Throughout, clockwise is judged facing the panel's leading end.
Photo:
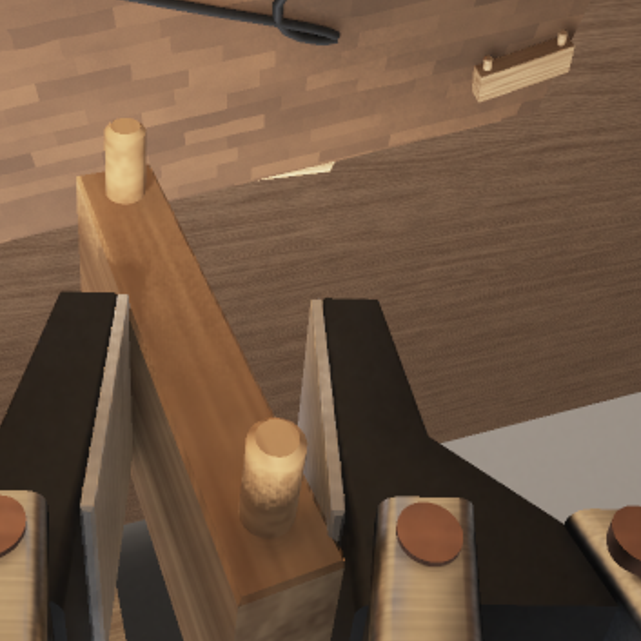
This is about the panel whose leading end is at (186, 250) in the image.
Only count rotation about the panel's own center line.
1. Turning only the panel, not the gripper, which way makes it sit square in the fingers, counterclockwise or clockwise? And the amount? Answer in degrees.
Clockwise, 21 degrees
